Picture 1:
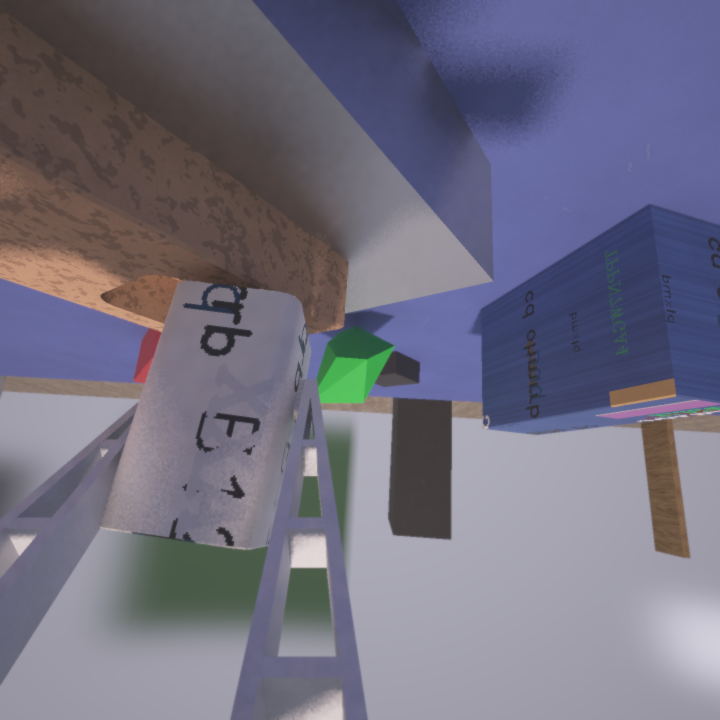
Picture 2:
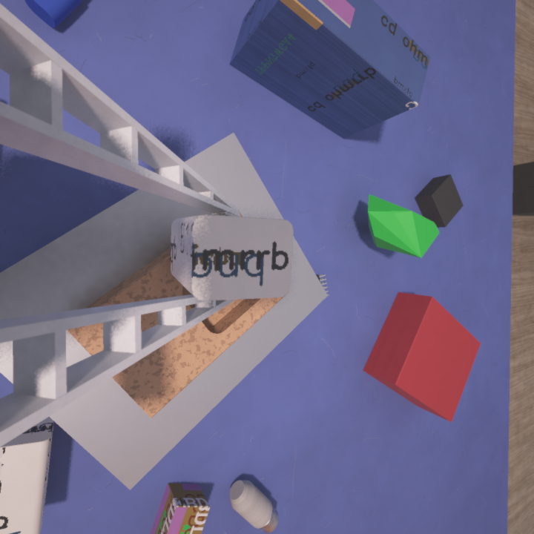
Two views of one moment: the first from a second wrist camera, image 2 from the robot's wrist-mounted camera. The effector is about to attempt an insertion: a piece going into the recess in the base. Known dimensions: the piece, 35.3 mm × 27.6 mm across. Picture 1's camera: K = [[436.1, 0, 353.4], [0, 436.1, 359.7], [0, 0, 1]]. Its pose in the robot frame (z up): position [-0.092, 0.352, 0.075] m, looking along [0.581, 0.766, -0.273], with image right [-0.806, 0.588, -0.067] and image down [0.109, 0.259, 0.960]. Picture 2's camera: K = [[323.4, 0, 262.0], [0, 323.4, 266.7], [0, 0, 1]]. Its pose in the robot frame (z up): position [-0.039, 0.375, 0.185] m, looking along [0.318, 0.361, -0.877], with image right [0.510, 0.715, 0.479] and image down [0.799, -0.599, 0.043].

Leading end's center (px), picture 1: (252,322)
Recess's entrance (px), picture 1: (193,313)
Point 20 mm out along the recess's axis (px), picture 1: (181,383)
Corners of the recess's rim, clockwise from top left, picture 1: (91,298), (158,269), (286,327), (217,342)
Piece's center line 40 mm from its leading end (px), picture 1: (211,488)
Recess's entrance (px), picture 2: (227,288)
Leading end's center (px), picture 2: (209,249)
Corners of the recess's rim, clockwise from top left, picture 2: (176,288), (240,239), (271,289), (215,339)
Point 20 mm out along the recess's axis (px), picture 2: (244,293)
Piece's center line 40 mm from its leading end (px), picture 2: (236,256)
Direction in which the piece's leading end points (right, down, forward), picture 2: [-0.39, -0.11, 0.91]
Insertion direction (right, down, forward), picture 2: [-0.48, -0.04, 0.88]
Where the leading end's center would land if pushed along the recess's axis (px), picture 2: (205,249)
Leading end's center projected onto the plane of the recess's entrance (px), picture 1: (255,300)

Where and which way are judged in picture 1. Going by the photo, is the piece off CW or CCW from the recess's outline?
It's off 36° CW.

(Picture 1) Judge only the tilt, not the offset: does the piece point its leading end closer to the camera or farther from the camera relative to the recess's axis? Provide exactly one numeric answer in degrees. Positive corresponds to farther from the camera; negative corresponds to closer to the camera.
+4

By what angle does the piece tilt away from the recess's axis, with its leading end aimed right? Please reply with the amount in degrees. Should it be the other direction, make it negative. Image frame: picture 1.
+6

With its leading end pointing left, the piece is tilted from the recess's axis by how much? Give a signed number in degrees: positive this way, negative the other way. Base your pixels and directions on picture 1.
-6

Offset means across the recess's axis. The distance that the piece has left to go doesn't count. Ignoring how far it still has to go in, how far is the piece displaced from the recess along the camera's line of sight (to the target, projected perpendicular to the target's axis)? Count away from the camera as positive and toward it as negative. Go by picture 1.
-18 mm

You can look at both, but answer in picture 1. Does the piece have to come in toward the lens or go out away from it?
out
